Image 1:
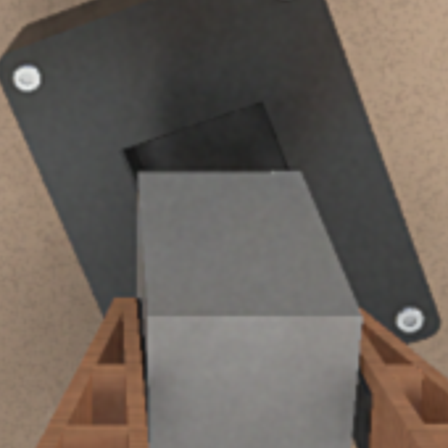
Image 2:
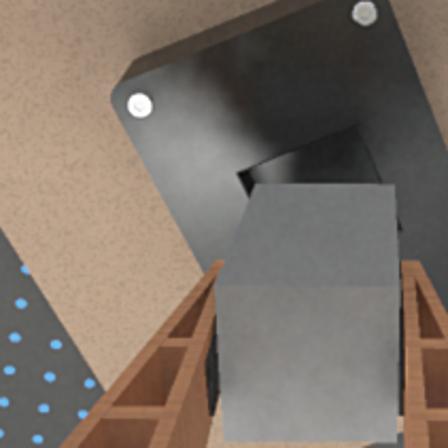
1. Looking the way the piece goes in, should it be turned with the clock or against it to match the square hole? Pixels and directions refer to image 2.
Against it

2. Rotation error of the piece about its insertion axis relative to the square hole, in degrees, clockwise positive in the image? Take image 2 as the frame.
+22

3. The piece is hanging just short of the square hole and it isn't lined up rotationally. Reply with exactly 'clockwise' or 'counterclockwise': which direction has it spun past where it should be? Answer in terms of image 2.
clockwise

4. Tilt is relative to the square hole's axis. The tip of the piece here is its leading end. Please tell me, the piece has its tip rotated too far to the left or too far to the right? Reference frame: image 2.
Too far to the right.

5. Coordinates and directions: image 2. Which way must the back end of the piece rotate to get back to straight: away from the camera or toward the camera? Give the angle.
Away from the camera, 3°
